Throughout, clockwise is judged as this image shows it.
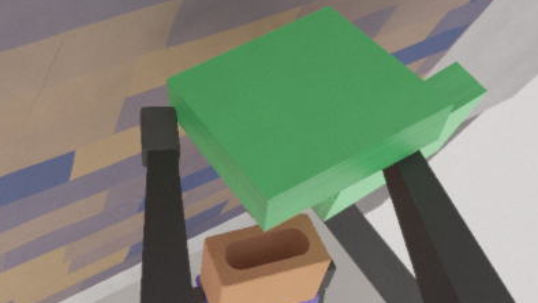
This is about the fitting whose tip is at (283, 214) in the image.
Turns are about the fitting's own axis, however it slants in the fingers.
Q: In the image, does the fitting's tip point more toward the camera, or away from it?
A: Away
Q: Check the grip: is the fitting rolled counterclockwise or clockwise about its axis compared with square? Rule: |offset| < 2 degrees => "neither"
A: Counterclockwise
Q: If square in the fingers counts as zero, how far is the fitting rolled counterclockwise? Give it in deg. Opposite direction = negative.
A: 25.8
